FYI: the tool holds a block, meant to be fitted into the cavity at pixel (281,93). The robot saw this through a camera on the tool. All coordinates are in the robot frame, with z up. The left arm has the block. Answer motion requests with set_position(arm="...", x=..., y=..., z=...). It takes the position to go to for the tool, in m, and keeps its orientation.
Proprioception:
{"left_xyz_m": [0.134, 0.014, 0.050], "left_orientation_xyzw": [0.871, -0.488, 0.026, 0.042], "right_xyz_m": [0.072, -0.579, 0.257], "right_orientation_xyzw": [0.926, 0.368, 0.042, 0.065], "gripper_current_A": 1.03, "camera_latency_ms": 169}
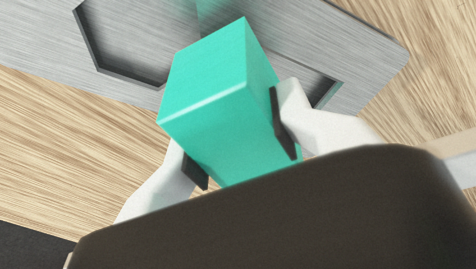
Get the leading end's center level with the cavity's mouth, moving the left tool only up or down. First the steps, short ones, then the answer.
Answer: Now at [0.134, 0.014, 0.050]
Move by [0.000, 0.000, -0.012]
x: 0.134 + 0.000 = 0.134
y: 0.014 + 0.000 = 0.014
z: 0.050 - 0.012 = 0.038
=> set_position(arm="left", x=0.134, y=0.014, z=0.038)
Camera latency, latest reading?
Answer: 169 ms
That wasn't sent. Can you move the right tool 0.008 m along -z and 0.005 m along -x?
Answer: set_position(arm="right", x=0.067, y=-0.579, z=0.249)
